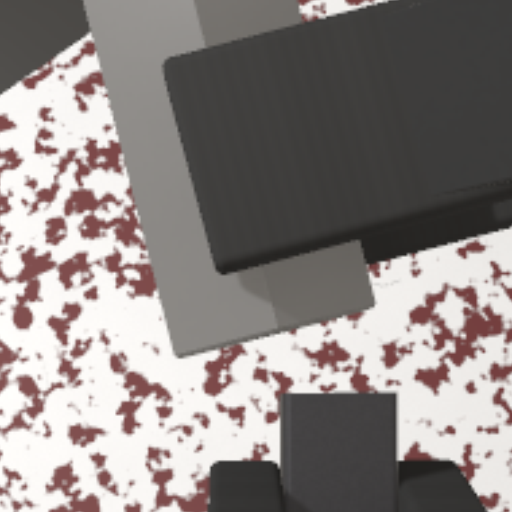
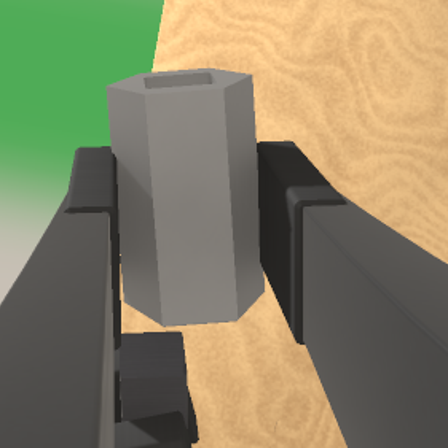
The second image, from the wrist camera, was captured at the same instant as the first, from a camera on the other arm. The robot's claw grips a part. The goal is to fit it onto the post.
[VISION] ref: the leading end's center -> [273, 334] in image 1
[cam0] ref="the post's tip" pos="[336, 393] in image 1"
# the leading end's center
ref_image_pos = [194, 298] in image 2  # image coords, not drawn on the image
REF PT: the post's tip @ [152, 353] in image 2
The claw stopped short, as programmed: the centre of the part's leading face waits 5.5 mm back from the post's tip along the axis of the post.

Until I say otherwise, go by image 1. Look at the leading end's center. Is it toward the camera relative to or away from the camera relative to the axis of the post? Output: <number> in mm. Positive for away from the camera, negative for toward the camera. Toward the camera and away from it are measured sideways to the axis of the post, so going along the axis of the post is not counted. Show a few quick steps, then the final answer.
Image 1: leading end at [273, 334], post at [336, 393]
Image 2: leading end at [194, 298], post at [152, 353]
Let g be the gap along the axis, d the offset away from image 1's camera, and s the offset to the right in image 1
s ≈ -5.5 mm
In image 1 it looks 5.4 mm out along the axis: 1.0 g - 0.02 d = 5.4
In image 2 it looks 6.5 mm across the axis (right is positive): 1.0 d - 0.02 s = 6.5
Solving: g = 5.5 mm, d = 6.4 mm
So: +6.4
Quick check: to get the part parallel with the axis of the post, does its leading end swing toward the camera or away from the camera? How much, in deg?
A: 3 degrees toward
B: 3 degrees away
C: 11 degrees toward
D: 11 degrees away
A
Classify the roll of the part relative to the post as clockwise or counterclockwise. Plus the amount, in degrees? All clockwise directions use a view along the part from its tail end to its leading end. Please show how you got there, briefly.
Across its leading end, its midline runs from [176, 359] to [370, 309]
Matched to the post, that would run from [176, 359] to [370, 309]
So it's rolled about 0°
So: 0 degrees
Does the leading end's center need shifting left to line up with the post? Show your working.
Leading end at [273, 334], post at [336, 393]
Gap along the axis ≈ 5.5 mm
Pushed straight on, it lands at [273, 395]
Its miss has a component of 62.7 px left
Scale that way ≈ 11.41 px/mm
Offset = 62.7 / 11.41 = 5.5 mm
So: No
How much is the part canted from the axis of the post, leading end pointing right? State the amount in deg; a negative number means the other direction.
+14
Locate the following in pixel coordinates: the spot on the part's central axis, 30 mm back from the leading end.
[190, 11]
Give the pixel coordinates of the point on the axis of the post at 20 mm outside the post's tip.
[335, 161]
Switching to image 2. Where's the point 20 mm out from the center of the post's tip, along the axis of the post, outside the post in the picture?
[148, 237]
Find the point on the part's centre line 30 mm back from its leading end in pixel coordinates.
[180, 99]
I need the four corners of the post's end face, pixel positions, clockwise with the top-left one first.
[118, 333], [182, 331], [187, 375], [119, 378]
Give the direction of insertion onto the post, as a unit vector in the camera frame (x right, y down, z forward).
[0.04, 0.92, 0.39]
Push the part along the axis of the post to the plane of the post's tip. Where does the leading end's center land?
[194, 328]
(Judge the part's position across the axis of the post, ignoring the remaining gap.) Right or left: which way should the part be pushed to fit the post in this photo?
It should be pushed to the left.
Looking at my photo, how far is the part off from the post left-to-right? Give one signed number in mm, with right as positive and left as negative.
+6.3 mm
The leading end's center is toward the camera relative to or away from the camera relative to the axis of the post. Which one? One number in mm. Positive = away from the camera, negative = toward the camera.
+5.5
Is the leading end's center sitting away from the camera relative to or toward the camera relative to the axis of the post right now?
Away
